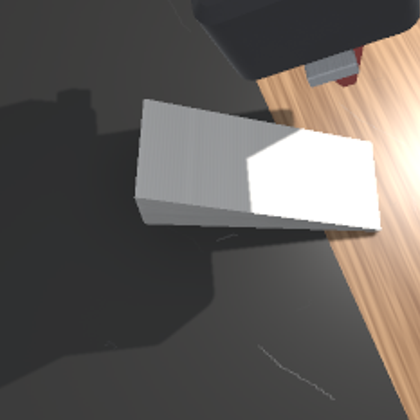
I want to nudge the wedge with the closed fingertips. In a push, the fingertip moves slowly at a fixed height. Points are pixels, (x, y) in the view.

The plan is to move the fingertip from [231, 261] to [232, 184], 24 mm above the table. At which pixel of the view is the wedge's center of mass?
[230, 171]

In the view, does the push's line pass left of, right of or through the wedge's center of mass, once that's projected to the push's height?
Through it

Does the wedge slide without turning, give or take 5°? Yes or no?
Yes
